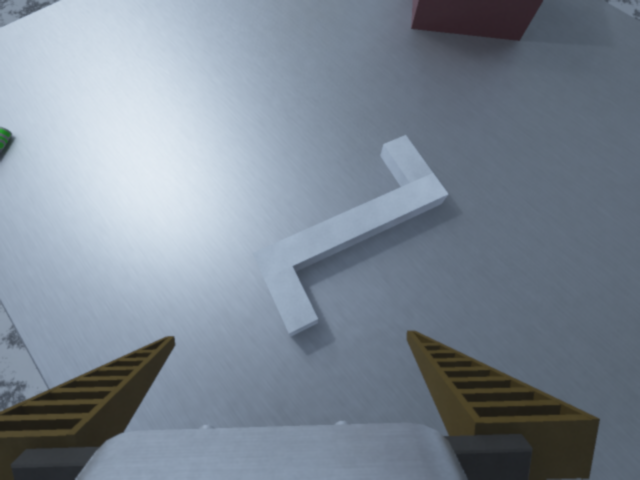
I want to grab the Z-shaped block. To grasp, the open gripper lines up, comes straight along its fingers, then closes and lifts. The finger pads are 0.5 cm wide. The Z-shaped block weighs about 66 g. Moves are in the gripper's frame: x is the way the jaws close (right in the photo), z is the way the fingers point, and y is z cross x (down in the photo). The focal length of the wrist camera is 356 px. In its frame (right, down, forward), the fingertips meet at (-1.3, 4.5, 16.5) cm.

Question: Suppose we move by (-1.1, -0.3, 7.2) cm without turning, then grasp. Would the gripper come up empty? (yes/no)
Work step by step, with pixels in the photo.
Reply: Open fingertips: (199, 283) and (362, 279)
Their height above the table: 2.0 cm
Way in: clear.
Between the pads: nothing. They close 0.3 cm short of it.
Answer: yes

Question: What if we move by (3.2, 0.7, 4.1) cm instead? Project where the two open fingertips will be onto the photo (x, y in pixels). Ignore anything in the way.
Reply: (258, 315) and (441, 311)

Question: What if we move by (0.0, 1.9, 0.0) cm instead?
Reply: (179, 377) and (405, 371)
